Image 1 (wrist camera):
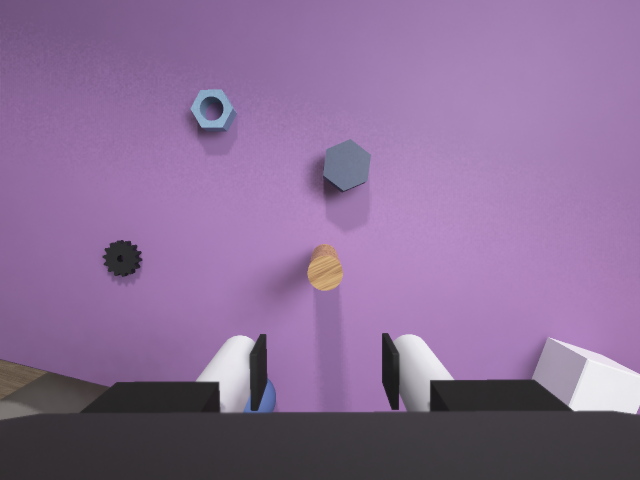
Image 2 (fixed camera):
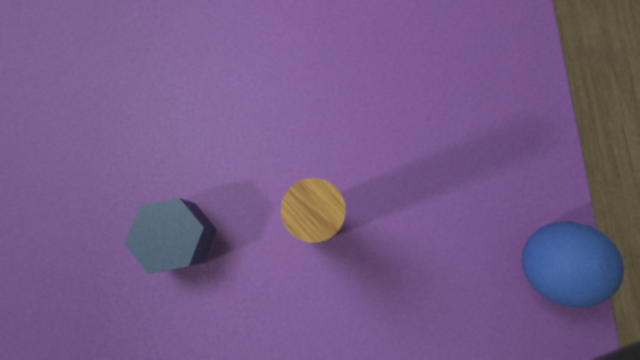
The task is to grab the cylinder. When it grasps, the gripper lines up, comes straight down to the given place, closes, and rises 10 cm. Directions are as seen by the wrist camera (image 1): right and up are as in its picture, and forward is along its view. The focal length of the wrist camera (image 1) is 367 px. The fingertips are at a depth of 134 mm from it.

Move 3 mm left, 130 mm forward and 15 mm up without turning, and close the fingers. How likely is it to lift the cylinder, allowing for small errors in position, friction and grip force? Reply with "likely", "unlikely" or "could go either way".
likely

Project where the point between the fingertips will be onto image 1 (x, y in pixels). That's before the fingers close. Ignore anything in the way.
[318, 279]

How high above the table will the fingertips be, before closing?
81 mm
